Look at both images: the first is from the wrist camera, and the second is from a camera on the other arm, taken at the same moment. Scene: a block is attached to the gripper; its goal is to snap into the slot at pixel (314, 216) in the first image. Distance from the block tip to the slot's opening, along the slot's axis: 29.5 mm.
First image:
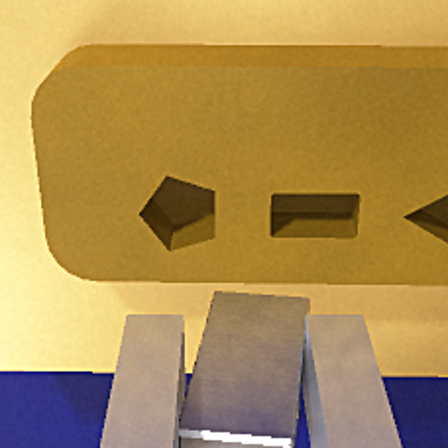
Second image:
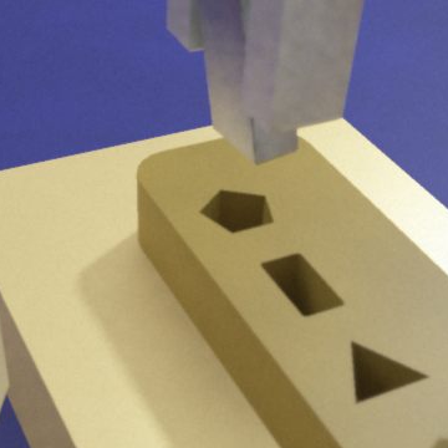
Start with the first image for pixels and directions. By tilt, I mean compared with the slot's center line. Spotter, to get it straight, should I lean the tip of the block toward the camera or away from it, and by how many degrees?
Away from the camera, 5.8°

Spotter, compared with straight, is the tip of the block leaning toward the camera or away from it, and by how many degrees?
Toward the camera, 5.8°

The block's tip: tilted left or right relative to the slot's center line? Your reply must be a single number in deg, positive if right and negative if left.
+7.7

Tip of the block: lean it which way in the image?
Left

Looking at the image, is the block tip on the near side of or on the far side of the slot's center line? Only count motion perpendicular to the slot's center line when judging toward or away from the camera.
Far side
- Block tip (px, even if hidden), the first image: (261, 311)
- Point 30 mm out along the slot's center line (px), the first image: (325, 277)
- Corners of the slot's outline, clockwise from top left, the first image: (271, 193), (360, 193), (356, 238), (269, 237)
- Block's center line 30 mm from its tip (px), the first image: (241, 416)
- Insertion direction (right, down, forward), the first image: [0.03, -0.53, 0.85]
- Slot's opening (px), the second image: (301, 283)
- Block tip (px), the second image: (254, 141)
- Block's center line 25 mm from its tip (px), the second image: (243, 12)
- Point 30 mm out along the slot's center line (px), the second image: (320, 161)
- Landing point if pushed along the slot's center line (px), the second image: (243, 261)
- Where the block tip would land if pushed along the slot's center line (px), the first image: (259, 248)

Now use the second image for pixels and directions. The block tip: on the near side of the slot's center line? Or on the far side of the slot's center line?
Far side

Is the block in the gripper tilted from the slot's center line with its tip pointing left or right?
Right
